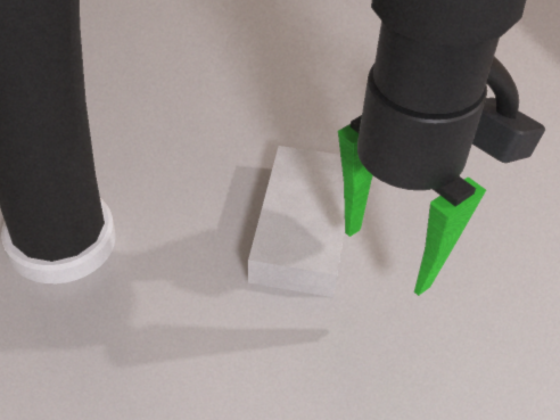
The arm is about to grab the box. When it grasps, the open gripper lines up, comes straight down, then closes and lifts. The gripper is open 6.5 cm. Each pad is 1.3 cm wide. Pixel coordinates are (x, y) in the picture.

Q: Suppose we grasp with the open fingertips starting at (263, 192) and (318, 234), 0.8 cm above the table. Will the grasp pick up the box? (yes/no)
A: no
